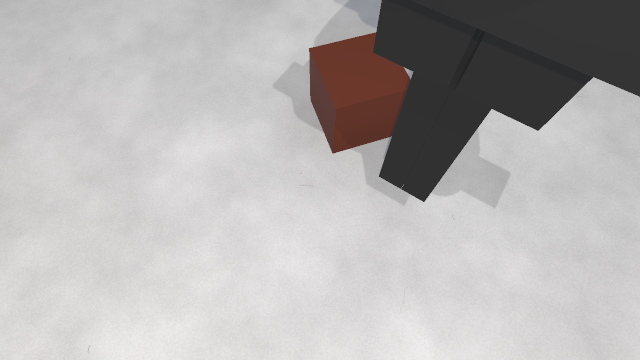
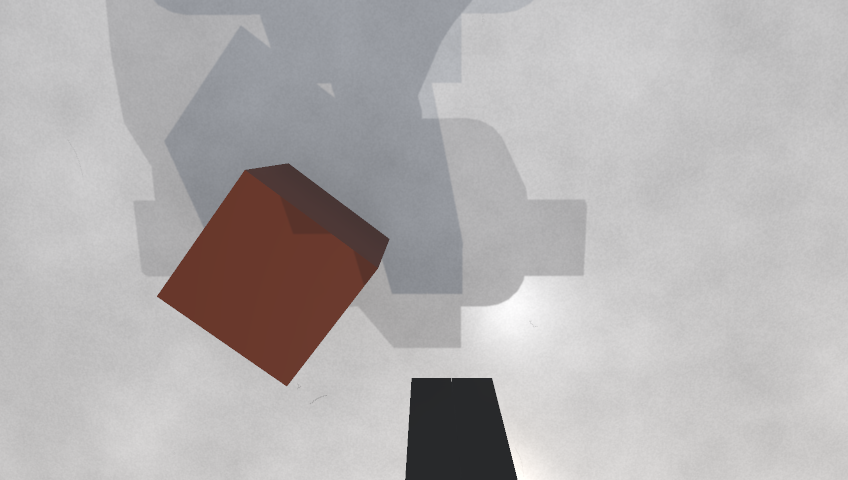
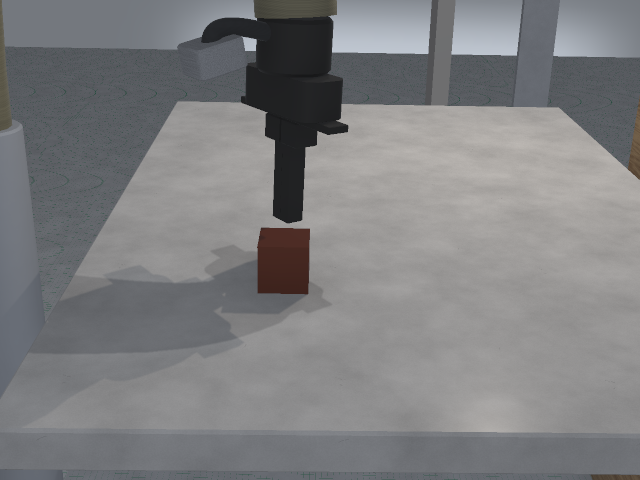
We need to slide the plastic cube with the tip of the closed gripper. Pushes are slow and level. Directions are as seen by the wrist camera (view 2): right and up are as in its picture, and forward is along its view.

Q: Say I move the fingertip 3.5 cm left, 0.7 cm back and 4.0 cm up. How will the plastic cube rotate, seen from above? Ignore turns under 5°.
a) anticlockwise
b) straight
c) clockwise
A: a

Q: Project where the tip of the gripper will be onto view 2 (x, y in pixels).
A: (317, 256)
